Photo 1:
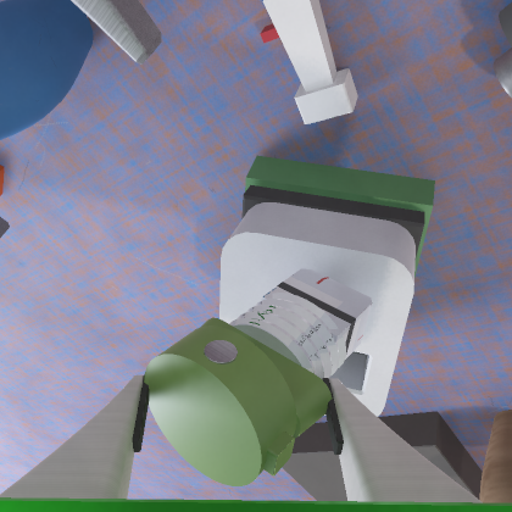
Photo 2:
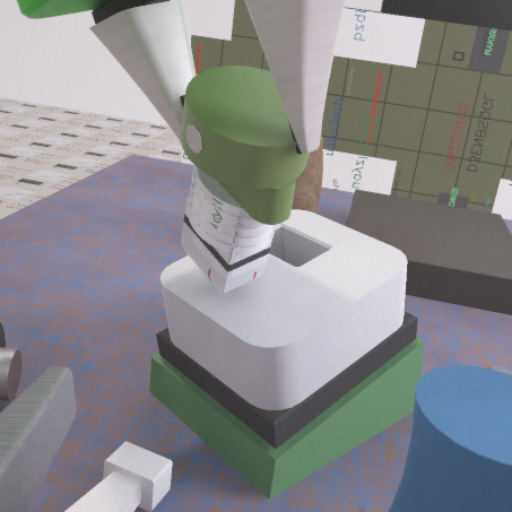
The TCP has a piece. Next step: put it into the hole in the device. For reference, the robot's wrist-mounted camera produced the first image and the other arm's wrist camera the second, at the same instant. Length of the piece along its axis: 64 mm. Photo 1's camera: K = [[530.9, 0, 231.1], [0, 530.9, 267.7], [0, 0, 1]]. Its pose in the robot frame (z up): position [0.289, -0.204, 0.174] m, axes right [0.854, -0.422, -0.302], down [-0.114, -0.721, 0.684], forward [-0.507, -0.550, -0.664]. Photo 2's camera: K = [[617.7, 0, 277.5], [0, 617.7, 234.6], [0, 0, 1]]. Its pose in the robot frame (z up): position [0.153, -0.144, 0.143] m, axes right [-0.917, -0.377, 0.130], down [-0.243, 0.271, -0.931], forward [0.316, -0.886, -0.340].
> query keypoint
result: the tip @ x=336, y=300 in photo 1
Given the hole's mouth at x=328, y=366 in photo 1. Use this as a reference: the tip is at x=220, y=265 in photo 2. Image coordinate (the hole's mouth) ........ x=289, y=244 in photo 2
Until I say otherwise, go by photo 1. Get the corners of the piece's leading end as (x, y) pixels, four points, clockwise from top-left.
x=311, y=269, x=371, y=297, x=361, y=333, x=304, y=303

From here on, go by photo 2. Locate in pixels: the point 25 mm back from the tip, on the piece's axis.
x=231, y=211

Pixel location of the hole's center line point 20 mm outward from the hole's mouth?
x=286, y=195

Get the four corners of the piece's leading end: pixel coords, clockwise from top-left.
x=185, y=251, x=218, y=237, x=254, y=278, x=221, y=294

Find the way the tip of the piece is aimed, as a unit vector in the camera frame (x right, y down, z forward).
[-0.20, 0.69, 0.70]

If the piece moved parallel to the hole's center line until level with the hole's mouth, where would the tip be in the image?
x=221, y=281

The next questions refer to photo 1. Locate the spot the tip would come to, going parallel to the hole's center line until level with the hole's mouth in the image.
x=339, y=289

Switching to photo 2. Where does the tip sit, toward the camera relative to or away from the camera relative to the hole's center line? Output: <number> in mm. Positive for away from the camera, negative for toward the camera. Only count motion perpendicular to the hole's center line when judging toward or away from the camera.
-21.3

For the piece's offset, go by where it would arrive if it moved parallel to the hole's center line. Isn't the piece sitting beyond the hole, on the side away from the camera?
No

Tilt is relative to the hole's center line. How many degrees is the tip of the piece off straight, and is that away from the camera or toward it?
17°, away from the camera

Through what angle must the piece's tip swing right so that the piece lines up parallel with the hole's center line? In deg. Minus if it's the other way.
13

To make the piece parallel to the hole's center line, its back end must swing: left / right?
Left

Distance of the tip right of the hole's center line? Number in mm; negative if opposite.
-24.5

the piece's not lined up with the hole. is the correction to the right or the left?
to the right

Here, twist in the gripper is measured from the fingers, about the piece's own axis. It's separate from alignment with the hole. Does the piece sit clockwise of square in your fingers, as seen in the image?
Yes

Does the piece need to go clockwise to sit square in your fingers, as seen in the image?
No

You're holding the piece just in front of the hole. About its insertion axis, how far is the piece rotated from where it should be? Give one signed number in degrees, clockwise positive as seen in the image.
+3°

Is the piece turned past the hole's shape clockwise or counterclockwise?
clockwise

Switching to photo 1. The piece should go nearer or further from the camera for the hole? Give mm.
Further, 32.4 mm.

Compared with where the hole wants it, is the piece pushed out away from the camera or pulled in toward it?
Pulled in
